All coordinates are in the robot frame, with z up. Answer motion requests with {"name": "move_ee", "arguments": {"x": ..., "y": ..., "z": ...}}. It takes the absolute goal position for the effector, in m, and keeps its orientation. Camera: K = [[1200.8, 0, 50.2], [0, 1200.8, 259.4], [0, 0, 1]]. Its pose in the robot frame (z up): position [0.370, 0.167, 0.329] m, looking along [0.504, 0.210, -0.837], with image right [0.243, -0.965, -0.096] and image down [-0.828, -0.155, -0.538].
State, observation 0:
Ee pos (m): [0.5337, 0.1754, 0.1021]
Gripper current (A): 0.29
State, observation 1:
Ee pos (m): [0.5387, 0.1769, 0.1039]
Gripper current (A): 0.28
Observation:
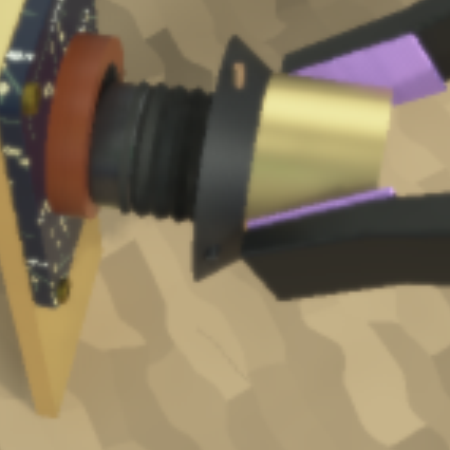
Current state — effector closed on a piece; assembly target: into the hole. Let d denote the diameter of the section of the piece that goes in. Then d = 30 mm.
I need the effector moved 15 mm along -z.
{"name": "move_ee", "arguments": {"x": 0.5387, "y": 0.1769, "z": 0.0889}}
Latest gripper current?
0.28 A
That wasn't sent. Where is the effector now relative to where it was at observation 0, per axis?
[0.0050, 0.0015, 0.0018]
